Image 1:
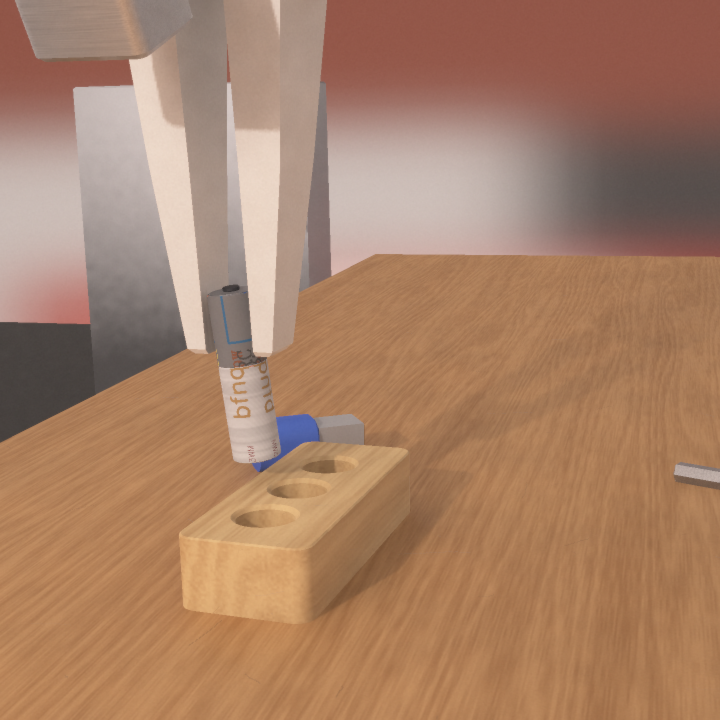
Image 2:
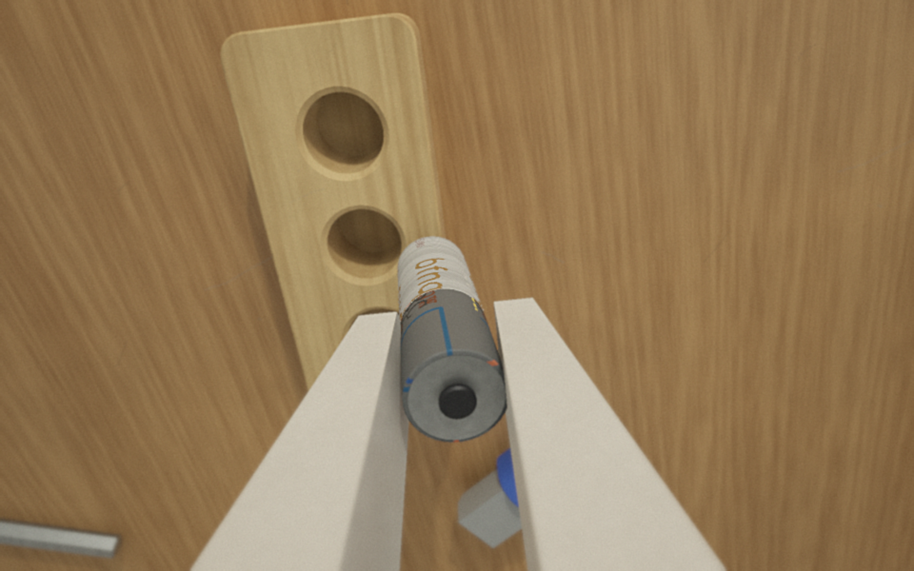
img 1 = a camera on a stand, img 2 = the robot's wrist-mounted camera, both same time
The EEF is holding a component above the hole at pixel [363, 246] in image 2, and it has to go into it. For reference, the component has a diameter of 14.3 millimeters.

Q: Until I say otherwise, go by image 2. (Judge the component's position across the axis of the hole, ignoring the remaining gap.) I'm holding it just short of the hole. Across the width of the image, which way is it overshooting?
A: To the right.

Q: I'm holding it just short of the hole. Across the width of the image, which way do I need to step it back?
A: To the left.

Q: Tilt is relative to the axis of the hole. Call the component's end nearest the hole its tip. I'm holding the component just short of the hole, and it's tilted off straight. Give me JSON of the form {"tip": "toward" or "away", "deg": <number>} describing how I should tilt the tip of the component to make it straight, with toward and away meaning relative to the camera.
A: {"tip": "toward", "deg": 4}

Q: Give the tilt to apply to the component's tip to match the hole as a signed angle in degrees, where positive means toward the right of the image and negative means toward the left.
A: +4°
